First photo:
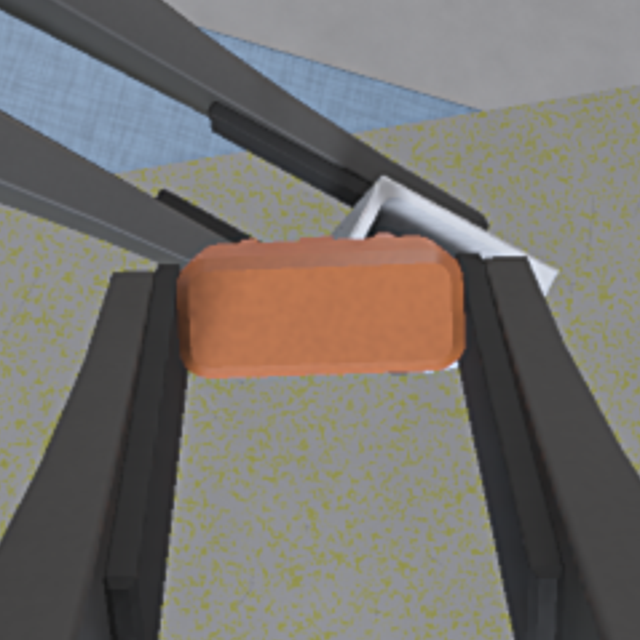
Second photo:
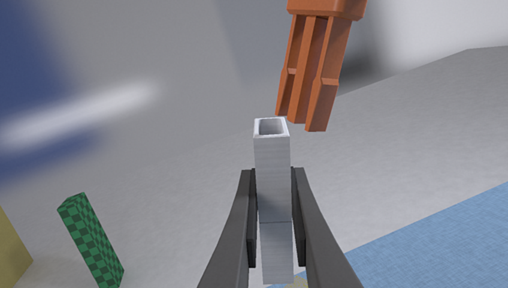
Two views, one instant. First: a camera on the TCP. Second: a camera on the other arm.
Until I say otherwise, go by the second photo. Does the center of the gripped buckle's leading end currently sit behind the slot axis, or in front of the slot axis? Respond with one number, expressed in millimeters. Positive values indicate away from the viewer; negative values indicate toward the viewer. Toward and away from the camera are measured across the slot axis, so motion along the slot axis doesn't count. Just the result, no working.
-12.5
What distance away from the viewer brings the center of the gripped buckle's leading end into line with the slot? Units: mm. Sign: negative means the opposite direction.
12.5
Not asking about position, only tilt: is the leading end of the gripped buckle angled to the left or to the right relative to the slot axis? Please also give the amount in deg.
13° left
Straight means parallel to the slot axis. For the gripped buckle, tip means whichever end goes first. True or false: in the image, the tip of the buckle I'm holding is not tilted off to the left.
False
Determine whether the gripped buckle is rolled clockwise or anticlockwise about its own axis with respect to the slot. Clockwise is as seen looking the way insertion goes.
Anticlockwise
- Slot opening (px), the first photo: [449, 264]
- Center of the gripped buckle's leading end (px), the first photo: [317, 266]
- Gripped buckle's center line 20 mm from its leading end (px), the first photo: [318, 283]
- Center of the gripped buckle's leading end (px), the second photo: [298, 122]
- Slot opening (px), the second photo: [270, 125]
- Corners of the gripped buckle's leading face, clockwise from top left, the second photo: [274, 114], [291, 114], [326, 131], [308, 132]
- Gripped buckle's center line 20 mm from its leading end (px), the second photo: [313, 50]
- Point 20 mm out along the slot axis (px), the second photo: [267, 63]
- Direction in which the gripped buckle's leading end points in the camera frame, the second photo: [-0.16, 0.93, 0.32]
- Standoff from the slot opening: 4.2 mm
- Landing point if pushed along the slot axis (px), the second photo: [299, 136]
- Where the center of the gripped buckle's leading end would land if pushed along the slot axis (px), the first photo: [313, 270]
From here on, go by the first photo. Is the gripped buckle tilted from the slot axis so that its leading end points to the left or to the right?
Right
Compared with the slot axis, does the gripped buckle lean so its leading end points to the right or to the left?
Right
